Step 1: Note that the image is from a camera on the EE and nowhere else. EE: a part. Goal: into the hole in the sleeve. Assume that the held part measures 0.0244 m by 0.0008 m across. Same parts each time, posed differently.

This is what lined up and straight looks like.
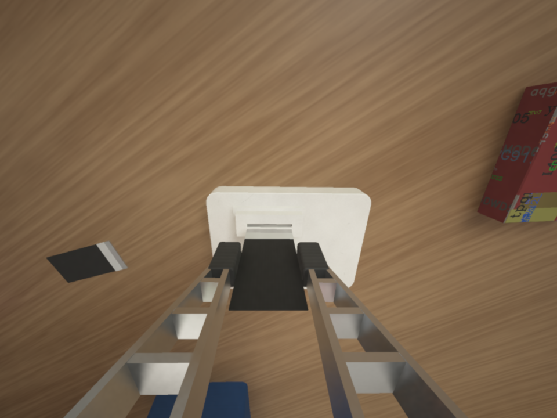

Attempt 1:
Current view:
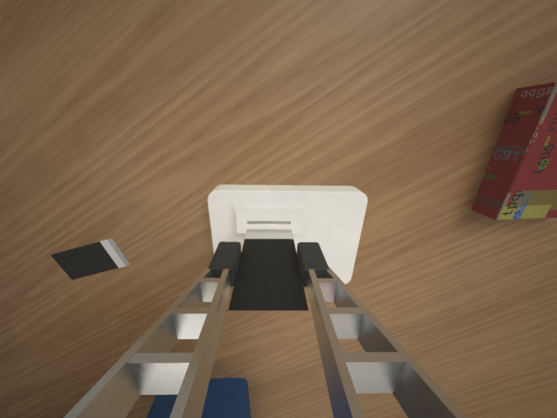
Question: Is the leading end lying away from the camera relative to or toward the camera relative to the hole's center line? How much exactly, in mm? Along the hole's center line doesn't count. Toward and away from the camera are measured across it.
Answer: 0.0 mm
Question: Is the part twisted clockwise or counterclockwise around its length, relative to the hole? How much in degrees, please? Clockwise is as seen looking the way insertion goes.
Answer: 0°
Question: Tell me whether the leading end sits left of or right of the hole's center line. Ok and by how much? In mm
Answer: Right, 0.3 mm
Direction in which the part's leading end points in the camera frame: [-0.01, -0.39, 0.92]

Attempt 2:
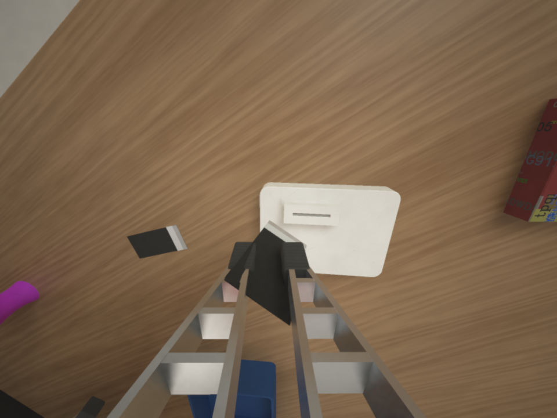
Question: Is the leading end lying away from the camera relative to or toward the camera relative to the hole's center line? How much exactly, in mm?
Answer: Toward, 3.9 mm
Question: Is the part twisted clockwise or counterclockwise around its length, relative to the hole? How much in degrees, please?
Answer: Clockwise, 30°
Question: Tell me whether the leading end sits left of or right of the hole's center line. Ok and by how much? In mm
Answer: Left, 15.3 mm
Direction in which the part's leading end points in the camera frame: [0.25, -0.31, 0.92]

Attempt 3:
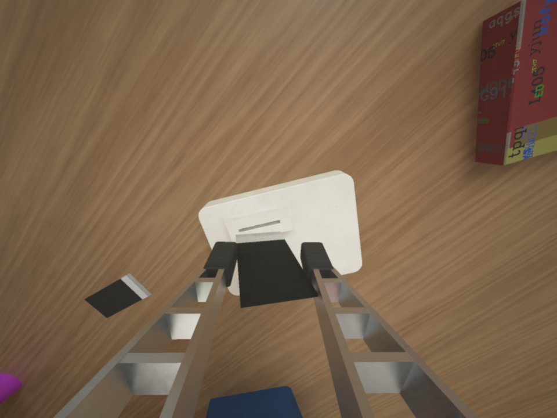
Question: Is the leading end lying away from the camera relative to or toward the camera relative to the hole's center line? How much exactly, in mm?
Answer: Toward, 0.3 mm
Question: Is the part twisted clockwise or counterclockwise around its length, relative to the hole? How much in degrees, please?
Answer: Clockwise, 15°
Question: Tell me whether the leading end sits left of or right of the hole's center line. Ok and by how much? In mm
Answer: Right, 0.1 mm
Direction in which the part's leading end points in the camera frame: [-0.20, -0.30, 0.93]

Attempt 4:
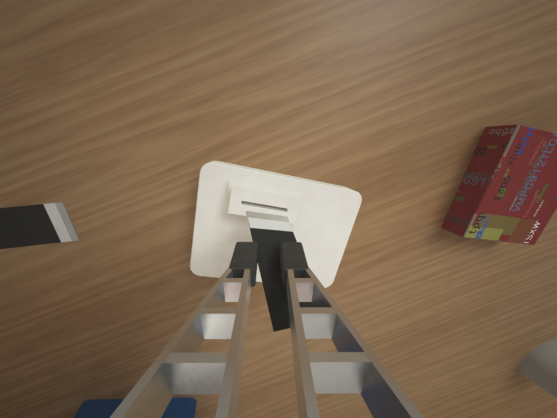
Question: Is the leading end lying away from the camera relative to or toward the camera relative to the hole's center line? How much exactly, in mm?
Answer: Away, 2.1 mm
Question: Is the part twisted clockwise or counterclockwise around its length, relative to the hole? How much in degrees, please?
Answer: Clockwise, 11°
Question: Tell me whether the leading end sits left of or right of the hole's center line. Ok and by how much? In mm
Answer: Right, 0.4 mm
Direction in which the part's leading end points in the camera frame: [-0.26, -0.76, 0.59]

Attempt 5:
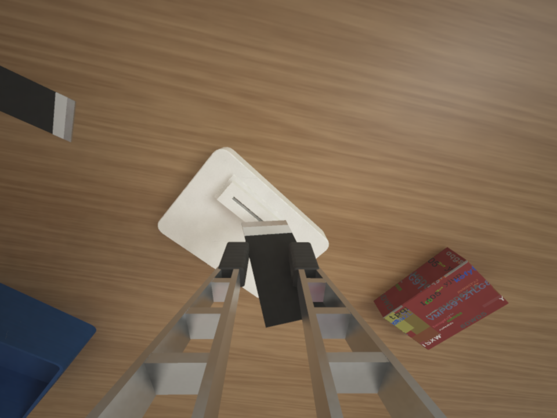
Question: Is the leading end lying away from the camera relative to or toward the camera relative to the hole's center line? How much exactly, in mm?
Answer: Toward, 1.5 mm
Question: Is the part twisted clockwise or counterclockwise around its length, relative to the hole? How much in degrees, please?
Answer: Counterclockwise, 36°
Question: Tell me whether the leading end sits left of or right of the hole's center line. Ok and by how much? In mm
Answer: Right, 8.9 mm
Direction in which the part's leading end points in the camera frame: [-0.27, -0.59, 0.76]
